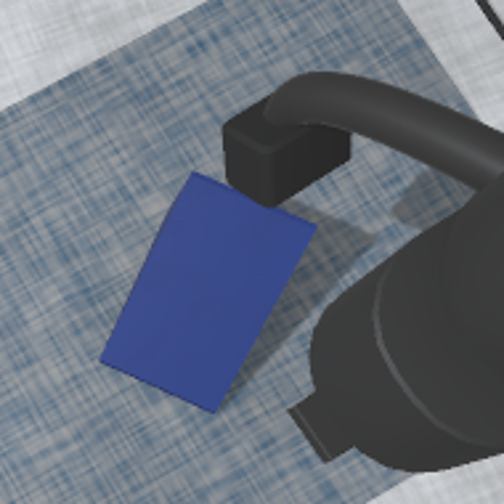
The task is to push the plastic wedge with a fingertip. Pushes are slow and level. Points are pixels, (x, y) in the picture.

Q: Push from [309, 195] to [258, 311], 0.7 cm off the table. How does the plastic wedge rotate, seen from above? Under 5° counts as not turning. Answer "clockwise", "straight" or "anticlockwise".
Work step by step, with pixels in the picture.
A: In the picture, it goes mostly down.
The center of mass is at [209, 278]. Projected to the push's height, it's at [204, 284].
The push's line passes right of the center of mass.
Pushing down, right of the center of mass, turns it clockwise.
Answer: clockwise
